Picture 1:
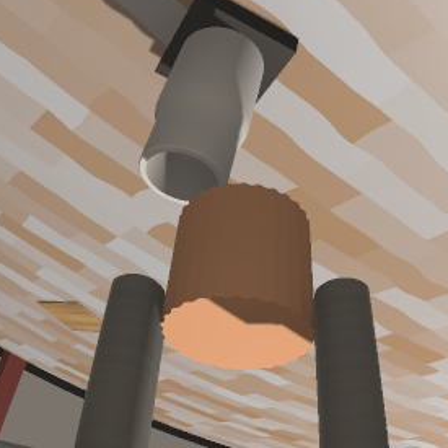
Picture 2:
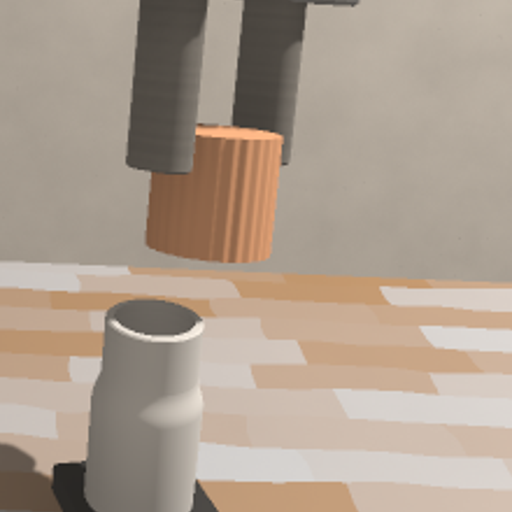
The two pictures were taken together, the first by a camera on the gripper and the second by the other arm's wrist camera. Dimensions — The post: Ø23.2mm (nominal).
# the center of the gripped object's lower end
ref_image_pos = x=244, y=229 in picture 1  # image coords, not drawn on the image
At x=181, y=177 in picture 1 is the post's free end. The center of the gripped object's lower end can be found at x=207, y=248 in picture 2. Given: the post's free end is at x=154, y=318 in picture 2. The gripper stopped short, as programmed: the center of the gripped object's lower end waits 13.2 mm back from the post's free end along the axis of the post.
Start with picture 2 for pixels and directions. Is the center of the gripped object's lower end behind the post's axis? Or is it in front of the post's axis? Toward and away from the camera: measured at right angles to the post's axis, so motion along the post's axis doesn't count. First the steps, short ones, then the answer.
Picture 2: leading end at x=207, y=248, post at x=154, y=318
Picture 1: leading end at x=244, y=229, post at x=181, y=177
Let g be the gap along the axis, d the offset away from picture 2's camera, and s the offset to the right in picture 2
s ≈ 10.7 mm
In picture 2 it looks 18.1 mm out along the axis: 0.91 g + 0.42 d - 0.01 s = 18.1
In picture 1 it looks 6.6 mm out along the axis: 0.8 g - 0.5 d + 0.34 s = 6.6
Solving: g = 13.1 mm, d = 15.0 mm
=> Behind
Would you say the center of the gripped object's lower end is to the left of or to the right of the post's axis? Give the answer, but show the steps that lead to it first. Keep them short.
Leading end at x=207, y=248, post at x=154, y=318
Gap along the axis ≈ 13.2 mm
Pushed straight on, it lands at x=201, y=298
Its miss has a component of 44.9 px to the right
Scale that way ≈ 4.2 px/mm
Offset = 44.9 / 4.2 = 10.7 mm
=> Right
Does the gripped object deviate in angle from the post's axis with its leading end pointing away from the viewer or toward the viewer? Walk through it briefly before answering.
If it were straight, the gripped object would be seen about 69° from end-on
It's seen about 79° from end-on
Its back end leans 79 - 69 = 10° away from the viewer, so its leading end points toward the viewer
=> Toward
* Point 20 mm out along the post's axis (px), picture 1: x=159, y=242
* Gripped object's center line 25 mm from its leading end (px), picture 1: x=238, y=321
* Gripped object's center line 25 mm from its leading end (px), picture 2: x=217, y=146
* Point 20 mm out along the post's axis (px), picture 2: x=162, y=239
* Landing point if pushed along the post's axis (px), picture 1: x=253, y=185
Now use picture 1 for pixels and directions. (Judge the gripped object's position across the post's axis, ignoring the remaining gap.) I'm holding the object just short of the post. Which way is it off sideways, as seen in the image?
Right.
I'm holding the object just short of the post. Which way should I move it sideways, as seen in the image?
Left.
